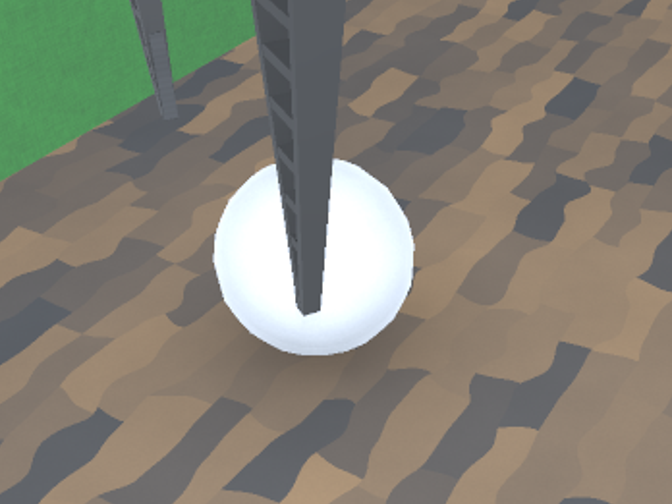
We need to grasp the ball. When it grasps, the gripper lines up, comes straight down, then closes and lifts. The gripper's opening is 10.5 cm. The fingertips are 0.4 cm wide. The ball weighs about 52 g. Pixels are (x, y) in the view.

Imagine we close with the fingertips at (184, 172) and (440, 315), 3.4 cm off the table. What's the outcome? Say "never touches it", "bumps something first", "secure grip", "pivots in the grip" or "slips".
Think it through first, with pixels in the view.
Way in: clear.
The fingers overlap it by 2.1 cm from their tips.
Width at the pads: 5.2 cm
Once gripped, the pads press on it about 15° from head-on.
Weight: about 52 g
Center of mass: (315, 256), 0.3 cm horizontally from the middle of where it's gripped
The pads can hold that.
Answer: secure grip
